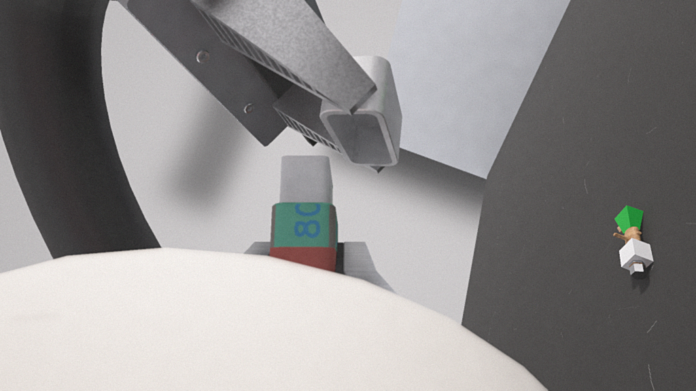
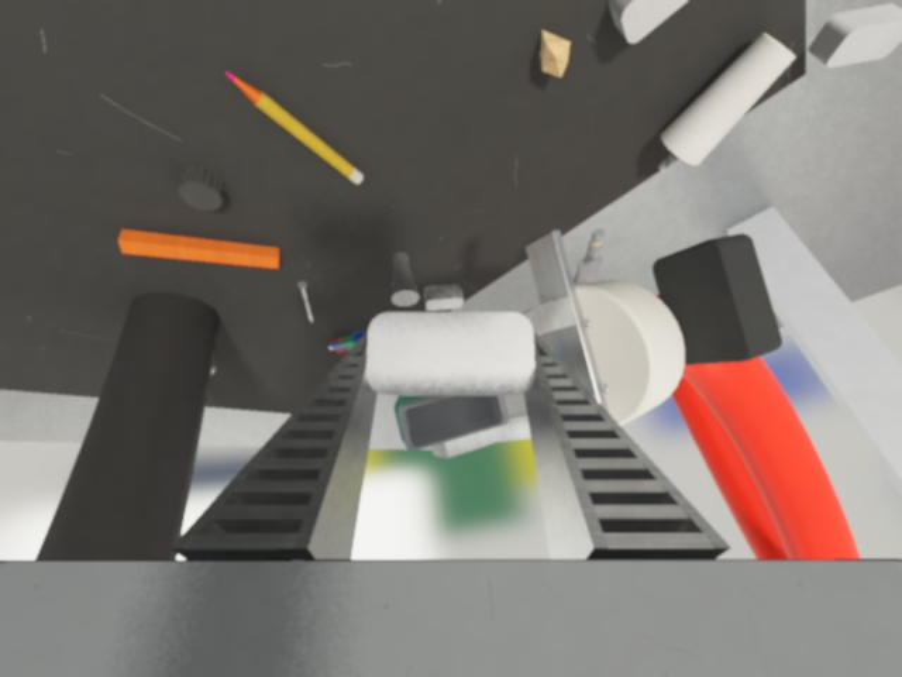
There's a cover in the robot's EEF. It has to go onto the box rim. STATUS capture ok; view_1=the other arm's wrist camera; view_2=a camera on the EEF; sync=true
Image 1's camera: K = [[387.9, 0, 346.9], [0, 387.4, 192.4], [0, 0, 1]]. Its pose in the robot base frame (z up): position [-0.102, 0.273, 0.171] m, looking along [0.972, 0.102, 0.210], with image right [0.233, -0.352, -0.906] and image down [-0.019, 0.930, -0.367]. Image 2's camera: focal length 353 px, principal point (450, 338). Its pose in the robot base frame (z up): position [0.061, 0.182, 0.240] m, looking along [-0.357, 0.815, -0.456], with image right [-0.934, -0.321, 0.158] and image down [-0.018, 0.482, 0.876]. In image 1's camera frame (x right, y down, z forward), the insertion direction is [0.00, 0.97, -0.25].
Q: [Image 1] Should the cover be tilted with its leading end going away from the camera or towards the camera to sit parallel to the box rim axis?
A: away

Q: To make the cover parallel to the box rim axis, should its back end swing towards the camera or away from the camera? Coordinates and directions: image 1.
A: towards

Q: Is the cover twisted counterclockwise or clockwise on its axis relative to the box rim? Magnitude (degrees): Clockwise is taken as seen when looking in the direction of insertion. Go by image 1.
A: clockwise, 15°
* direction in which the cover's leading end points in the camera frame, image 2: [0.00, 0.18, 0.98]
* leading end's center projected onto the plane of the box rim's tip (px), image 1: (362, 171)
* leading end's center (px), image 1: (362, 142)

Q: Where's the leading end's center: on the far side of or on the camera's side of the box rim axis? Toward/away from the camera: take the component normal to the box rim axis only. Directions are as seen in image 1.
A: camera's side
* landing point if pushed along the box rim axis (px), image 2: (447, 361)
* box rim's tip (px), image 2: (454, 416)
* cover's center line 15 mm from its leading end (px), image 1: (367, 103)
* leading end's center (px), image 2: (450, 361)
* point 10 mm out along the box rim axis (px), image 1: (310, 144)

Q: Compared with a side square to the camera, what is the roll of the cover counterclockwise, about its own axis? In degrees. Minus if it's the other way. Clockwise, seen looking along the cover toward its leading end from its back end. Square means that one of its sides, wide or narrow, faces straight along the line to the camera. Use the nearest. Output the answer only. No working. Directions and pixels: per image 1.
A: -16
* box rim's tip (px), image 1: (310, 173)
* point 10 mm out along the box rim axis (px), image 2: (458, 421)

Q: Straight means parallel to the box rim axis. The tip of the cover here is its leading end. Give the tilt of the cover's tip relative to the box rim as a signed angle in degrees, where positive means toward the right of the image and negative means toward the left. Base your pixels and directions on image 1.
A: -7°

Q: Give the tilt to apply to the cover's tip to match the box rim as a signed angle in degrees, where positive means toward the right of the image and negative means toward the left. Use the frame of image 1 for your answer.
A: +7°

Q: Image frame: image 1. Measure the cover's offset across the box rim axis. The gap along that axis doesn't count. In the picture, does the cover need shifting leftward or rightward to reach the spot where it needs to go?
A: It needs shifting leftward.

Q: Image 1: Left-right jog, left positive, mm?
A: 17.2 mm
